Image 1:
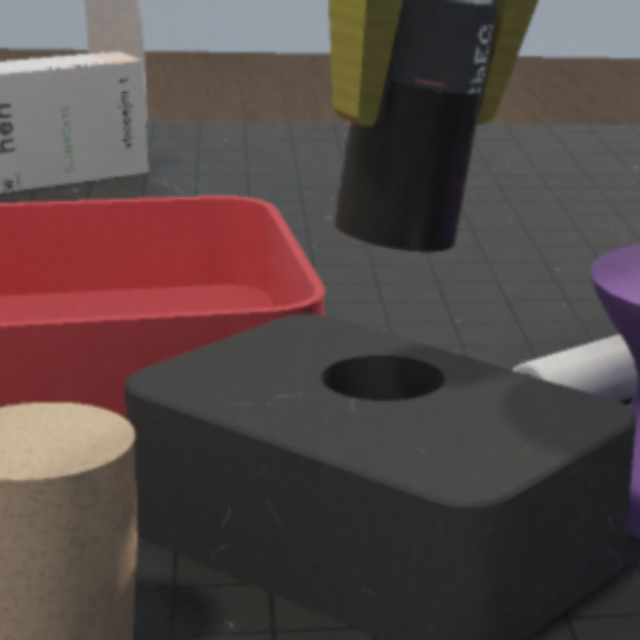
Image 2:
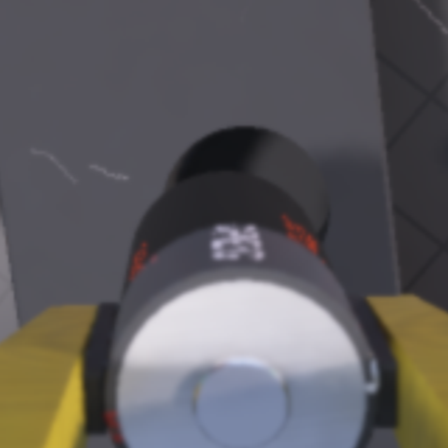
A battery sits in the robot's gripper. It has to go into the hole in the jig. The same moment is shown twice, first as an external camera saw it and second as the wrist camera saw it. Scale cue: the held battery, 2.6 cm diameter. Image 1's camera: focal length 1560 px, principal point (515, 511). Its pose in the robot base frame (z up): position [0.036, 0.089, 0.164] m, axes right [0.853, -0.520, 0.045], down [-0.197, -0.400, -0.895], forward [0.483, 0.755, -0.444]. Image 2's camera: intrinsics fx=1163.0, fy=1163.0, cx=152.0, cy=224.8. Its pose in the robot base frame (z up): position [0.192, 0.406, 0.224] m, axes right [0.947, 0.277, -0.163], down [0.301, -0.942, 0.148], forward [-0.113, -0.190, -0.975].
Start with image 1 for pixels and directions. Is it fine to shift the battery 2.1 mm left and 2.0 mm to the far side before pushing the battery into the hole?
No. Swing the battery's tail end 9 degrees left and 2 degrees to the near side, pivoting on its leading end. Then make that move, and push it straight in.
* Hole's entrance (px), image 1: (383, 377)
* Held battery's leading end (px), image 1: (394, 234)
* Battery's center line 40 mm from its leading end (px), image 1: (426, 41)
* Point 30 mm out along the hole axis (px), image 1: (384, 245)
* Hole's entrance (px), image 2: (244, 210)
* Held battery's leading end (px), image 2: (224, 264)
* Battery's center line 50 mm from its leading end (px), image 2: (241, 401)
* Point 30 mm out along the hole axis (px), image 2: (226, 239)
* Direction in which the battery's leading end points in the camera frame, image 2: [0.03, -0.22, 0.97]
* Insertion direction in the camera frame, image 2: [0.16, -0.15, 0.98]
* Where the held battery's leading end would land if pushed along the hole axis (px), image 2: (245, 227)
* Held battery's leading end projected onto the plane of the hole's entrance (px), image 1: (392, 380)
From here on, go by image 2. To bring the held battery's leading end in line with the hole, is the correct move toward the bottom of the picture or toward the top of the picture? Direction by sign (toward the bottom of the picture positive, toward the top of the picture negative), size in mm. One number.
-2.9
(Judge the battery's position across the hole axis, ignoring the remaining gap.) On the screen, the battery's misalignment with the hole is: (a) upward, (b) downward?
(b) downward
